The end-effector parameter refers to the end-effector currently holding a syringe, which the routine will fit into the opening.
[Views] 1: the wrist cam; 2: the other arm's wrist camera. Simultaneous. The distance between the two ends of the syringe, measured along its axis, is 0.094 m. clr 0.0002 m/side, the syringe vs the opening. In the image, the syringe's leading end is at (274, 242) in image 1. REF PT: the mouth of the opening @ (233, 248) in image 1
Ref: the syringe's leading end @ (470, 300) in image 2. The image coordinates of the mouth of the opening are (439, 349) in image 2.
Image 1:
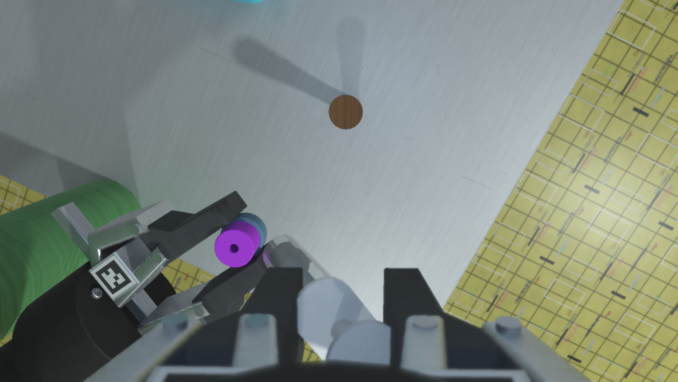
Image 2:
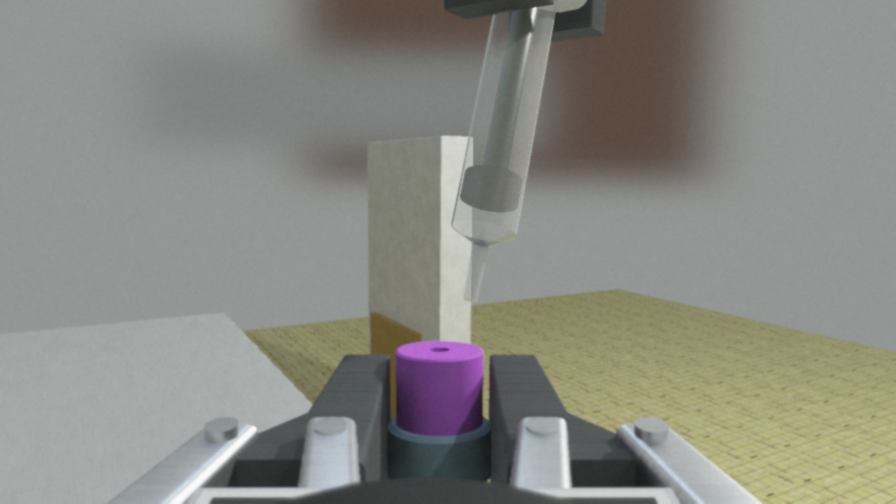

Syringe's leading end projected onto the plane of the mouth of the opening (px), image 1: (276, 237)
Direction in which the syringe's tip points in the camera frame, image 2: [-0.19, 0.95, -0.24]
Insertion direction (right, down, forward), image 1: [0.03, -0.19, 0.98]
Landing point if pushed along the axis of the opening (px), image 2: (470, 331)
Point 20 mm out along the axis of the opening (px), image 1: (220, 265)

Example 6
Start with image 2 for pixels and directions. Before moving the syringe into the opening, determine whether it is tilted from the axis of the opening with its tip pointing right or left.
Left

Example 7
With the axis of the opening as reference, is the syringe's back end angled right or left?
Right
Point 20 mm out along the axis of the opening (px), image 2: (439, 241)

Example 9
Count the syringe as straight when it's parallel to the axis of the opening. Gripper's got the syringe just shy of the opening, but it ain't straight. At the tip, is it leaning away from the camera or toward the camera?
Toward

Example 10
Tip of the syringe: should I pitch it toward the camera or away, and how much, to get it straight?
Away, 17.8°

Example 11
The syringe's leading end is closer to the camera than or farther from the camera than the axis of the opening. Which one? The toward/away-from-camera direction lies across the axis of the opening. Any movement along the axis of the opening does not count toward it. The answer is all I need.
Farther

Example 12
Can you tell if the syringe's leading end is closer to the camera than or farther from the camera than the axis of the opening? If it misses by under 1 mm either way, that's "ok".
Farther
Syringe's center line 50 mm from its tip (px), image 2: (510, 89)
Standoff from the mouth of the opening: 7 mm

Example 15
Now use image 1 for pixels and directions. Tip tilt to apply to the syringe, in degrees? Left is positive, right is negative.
-20.7°

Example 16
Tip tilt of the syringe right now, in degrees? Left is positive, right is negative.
+20.7°
